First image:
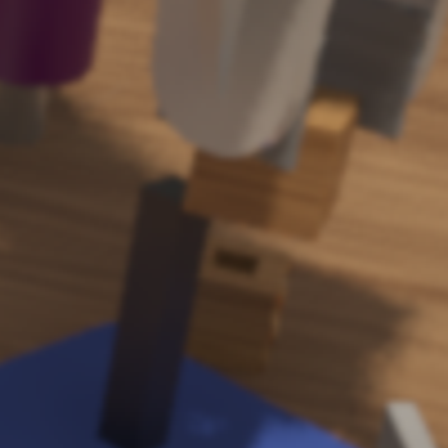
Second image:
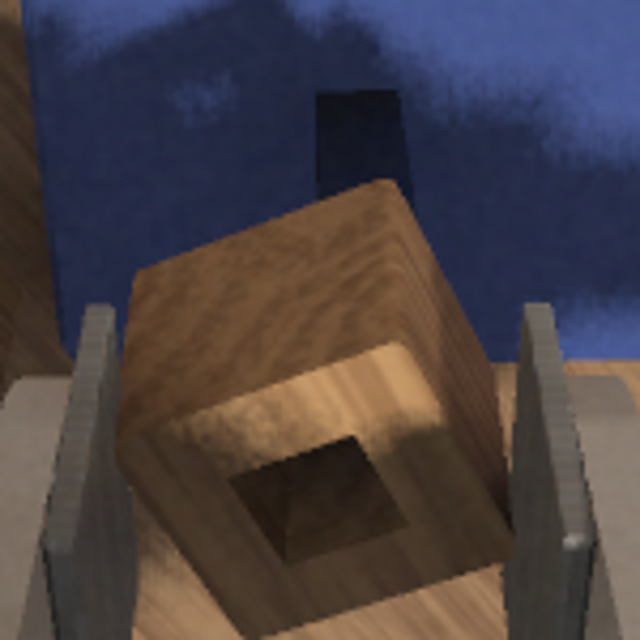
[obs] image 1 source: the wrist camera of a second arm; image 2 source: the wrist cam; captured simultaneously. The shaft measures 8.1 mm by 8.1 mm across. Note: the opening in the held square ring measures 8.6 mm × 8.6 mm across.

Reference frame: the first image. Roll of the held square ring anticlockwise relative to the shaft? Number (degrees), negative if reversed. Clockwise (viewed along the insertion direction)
25

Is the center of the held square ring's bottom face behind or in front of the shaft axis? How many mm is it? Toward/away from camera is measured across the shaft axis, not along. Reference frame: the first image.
in front, 2 mm

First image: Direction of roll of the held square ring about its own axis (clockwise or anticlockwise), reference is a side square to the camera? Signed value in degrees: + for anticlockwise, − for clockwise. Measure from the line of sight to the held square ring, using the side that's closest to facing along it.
-8

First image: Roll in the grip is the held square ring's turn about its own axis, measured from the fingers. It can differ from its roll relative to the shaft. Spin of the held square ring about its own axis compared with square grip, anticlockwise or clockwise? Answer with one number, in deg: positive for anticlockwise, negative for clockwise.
25

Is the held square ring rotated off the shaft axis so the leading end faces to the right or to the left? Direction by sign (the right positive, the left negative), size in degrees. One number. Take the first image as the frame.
0
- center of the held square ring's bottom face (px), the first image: (261, 206)
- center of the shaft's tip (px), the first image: (178, 188)
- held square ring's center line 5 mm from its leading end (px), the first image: (267, 175)
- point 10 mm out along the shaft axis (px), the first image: (190, 127)
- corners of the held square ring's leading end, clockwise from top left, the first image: (212, 171), (338, 201), (314, 244), (181, 211)
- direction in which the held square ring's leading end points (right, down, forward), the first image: [-0.10, 0.90, 0.42]
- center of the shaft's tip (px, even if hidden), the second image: (387, 442)
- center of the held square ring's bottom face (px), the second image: (318, 325)
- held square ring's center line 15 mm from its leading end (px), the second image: (319, 477)
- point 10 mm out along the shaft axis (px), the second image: (397, 540)
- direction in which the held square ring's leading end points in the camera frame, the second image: [-0.01, -0.55, 0.83]
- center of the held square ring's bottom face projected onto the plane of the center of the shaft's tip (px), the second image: (318, 321)
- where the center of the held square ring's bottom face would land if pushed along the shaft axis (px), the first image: (260, 209)
